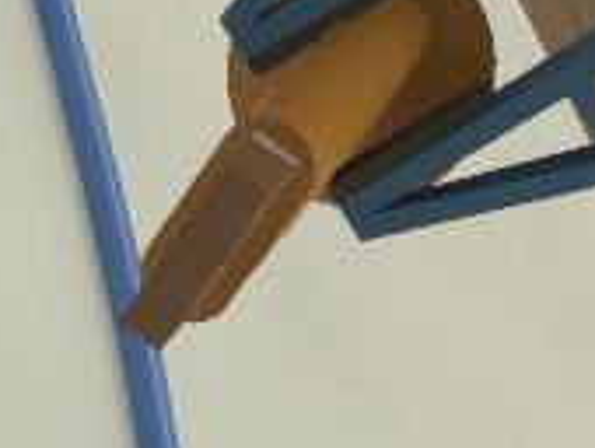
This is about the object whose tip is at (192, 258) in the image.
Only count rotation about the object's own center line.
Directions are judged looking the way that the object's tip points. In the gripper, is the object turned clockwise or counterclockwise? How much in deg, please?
Clockwise, 24°
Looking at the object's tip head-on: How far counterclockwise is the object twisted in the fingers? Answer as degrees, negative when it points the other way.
+24
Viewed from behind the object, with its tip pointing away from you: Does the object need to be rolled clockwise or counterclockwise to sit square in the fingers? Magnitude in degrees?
Counterclockwise, 24°
